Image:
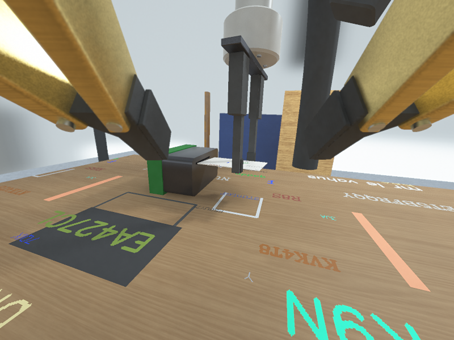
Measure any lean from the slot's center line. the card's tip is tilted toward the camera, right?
no
